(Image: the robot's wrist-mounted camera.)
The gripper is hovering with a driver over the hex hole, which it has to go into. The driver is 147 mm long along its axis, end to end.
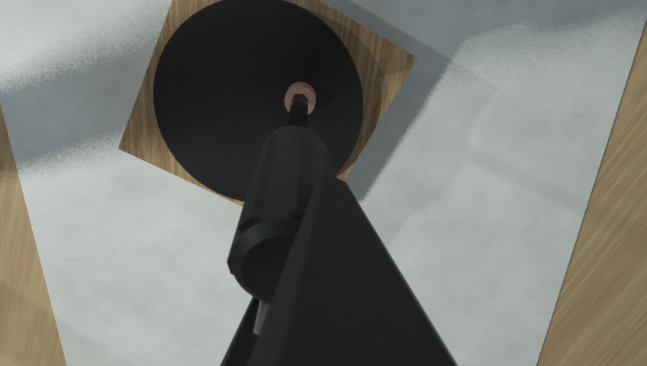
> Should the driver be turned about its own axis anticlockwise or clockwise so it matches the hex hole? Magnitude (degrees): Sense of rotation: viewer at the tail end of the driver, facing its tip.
0°
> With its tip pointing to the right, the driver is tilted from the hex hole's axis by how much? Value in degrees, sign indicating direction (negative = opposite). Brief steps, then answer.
Tip at (299, 104)
50 mm back along its center line: (296, 135)
If it were straight, that would be at (292, 131)
The difference has a component of 3.4 px to the right
At about 2.27 px/mm, that's 3.4 / 2.27 = 1.5 mm
Its tail end leans asin(1.5 / 50) = 2° that way, so its tip points to the left
So: -2
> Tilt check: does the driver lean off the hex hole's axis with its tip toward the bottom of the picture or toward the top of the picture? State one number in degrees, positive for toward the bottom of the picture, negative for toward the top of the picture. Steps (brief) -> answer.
Tip at (299, 104)
50 mm back along its center line: (296, 135)
If it were straight, that would be at (292, 131)
The difference has a component of 4.6 px toward the bottom of the picture
At about 2.18 px/mm, that's 4.6 / 2.18 = 2.1 mm
Its tail end leans asin(2.1 / 50) = 2° that way, so its tip points toward the top of the picture
So: -2
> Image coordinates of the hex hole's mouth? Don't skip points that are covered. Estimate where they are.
(299, 101)
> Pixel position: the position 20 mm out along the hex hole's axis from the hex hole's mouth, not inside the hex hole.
(297, 110)
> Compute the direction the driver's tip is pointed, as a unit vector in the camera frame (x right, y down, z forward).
[-0.02, -0.43, 0.90]
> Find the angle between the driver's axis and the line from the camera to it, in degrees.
16°
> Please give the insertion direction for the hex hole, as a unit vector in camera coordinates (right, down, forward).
[0.01, -0.40, 0.92]
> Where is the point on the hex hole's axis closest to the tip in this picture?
(299, 104)
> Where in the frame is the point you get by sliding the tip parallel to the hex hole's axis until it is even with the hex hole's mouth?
(300, 101)
